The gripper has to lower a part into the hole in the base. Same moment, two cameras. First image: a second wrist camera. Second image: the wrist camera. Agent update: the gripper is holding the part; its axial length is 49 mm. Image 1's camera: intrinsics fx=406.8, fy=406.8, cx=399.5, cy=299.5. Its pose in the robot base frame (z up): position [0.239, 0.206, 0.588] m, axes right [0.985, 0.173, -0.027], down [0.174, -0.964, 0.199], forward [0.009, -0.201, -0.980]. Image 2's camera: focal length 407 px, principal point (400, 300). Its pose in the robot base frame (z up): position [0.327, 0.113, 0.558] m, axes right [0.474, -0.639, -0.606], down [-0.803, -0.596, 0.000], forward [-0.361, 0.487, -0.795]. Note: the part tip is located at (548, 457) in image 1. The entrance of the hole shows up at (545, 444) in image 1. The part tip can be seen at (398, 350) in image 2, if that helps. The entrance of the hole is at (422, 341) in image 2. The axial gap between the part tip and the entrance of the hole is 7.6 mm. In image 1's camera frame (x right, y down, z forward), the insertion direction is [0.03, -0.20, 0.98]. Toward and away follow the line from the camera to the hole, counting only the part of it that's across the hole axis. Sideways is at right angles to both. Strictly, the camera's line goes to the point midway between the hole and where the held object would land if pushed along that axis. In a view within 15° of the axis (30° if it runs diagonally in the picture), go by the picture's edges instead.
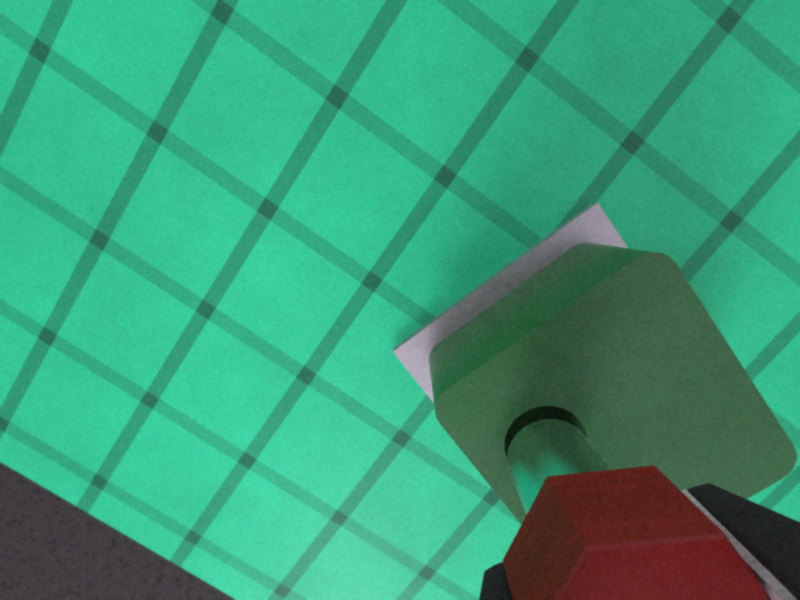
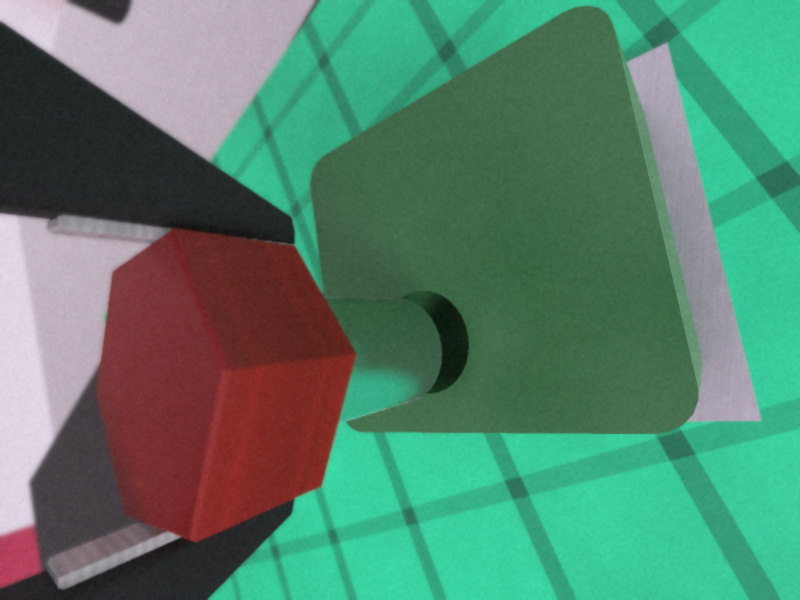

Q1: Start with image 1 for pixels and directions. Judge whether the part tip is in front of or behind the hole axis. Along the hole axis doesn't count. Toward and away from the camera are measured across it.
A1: in front

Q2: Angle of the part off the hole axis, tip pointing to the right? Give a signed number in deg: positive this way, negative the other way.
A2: -1

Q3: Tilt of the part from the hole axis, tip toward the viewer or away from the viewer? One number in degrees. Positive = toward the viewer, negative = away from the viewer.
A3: -1

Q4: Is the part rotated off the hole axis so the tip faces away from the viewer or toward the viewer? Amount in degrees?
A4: 1° away
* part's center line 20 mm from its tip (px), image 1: (579, 508)
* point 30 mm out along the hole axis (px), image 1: (591, 520)
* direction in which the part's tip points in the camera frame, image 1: [0.03, -0.17, 0.98]
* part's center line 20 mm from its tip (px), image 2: (327, 359)
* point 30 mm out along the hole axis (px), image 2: (323, 356)
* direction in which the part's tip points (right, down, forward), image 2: [0.63, 0.01, 0.78]
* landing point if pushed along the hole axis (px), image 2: (418, 347)
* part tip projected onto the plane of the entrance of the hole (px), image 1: (539, 442)

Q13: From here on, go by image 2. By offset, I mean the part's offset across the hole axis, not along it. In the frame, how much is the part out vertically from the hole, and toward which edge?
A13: 1 mm, toward the bottom edge

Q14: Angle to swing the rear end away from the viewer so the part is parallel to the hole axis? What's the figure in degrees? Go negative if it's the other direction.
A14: -1

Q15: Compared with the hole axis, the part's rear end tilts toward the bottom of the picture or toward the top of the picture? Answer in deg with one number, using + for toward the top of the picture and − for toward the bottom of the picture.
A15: 1

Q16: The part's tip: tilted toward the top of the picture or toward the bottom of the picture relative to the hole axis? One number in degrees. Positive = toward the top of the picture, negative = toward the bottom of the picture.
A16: -1
